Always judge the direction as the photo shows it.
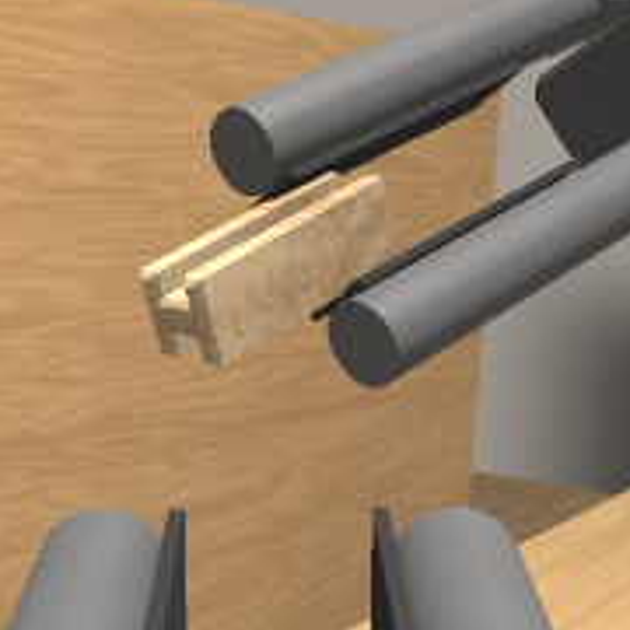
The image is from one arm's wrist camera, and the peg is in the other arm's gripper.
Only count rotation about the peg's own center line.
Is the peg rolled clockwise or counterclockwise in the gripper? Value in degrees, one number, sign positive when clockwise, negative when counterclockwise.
31

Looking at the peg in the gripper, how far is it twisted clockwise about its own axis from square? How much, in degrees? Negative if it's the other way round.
31

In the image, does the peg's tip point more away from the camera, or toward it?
toward
